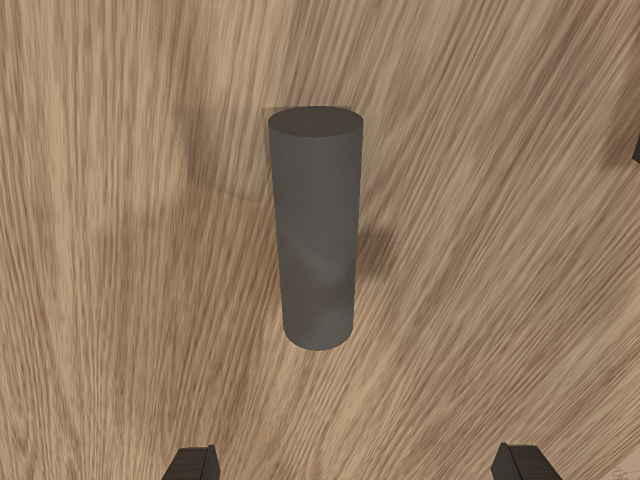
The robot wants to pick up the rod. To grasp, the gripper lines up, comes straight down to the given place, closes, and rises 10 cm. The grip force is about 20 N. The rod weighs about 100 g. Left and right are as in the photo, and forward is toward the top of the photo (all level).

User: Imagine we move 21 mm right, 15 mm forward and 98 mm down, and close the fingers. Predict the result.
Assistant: A finger hits the rod on the way in.
